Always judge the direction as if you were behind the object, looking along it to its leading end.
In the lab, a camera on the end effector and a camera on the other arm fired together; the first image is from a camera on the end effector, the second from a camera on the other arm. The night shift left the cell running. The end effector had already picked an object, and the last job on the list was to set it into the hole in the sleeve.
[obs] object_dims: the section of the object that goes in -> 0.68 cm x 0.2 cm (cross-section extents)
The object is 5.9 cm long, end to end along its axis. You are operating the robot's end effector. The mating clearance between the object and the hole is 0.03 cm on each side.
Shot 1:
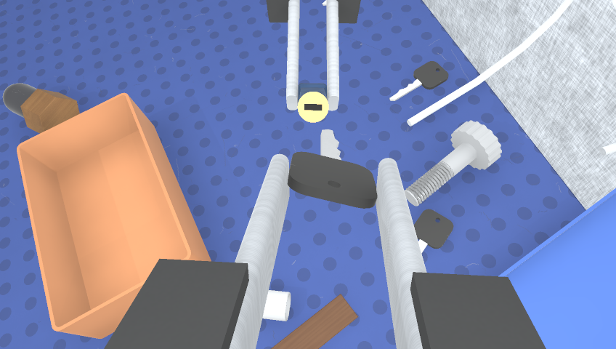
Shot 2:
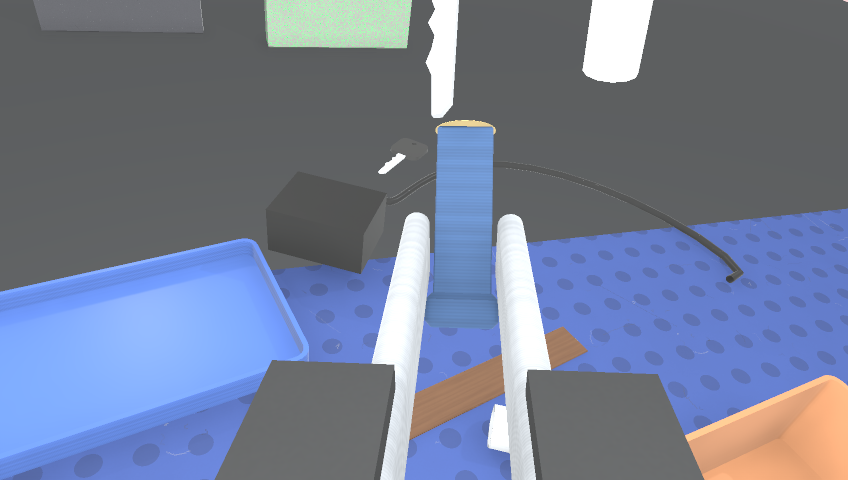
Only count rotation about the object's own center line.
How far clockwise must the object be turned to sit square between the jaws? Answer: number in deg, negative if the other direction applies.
-13
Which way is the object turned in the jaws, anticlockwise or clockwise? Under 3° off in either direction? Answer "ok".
clockwise
